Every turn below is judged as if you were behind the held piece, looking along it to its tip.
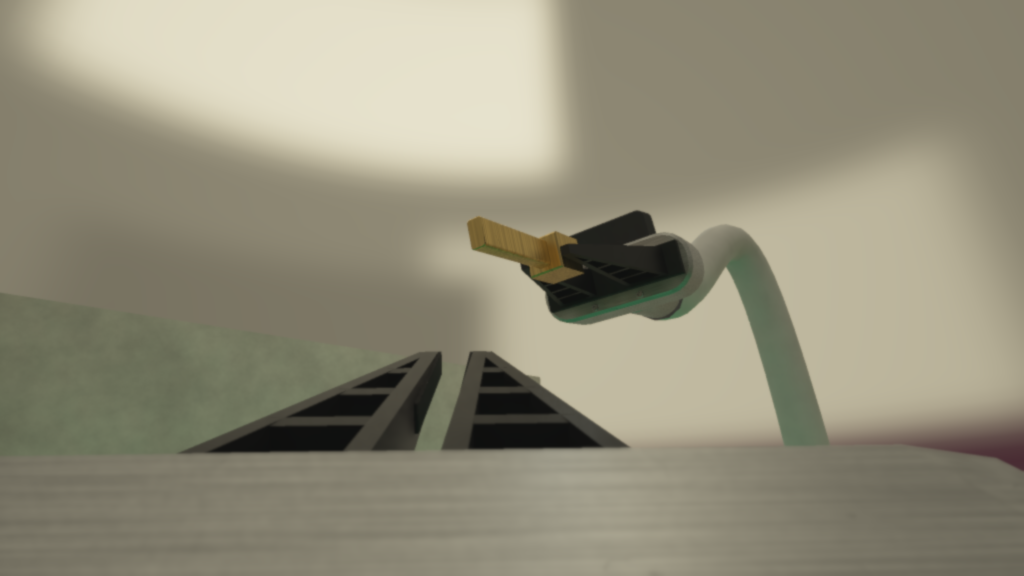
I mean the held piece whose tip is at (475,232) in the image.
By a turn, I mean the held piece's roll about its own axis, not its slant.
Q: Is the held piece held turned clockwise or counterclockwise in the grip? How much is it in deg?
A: 1° clockwise
